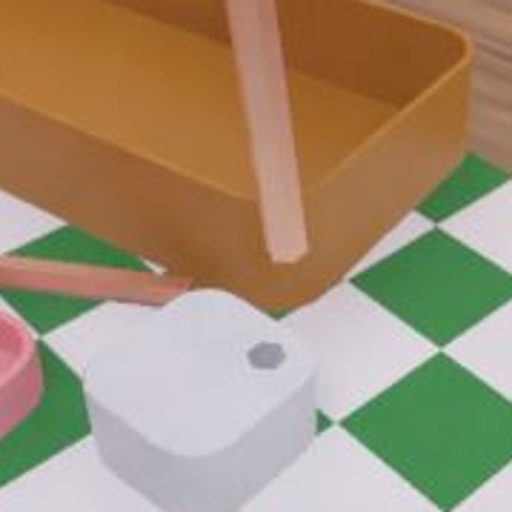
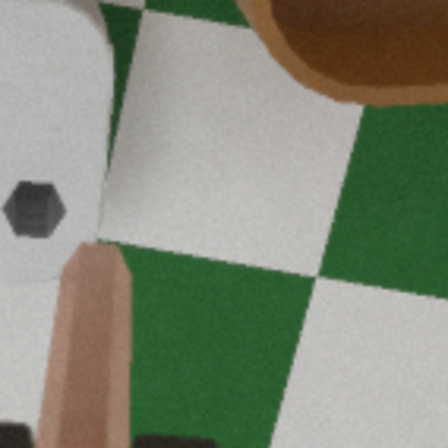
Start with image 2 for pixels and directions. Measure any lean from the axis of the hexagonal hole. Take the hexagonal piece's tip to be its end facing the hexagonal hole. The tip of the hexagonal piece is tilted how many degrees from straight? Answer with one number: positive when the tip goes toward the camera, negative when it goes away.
-3°
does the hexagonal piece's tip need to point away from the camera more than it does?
no
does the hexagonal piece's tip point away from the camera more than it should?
yes
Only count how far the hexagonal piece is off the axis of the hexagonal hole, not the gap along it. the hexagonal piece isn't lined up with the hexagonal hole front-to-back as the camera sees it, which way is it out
back, away from the camera
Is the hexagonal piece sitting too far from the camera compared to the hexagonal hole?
Yes
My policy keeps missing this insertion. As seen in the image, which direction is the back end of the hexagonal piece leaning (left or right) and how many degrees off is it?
Left, 4 degrees
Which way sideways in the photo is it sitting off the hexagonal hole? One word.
right
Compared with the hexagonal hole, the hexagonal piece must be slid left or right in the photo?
Left
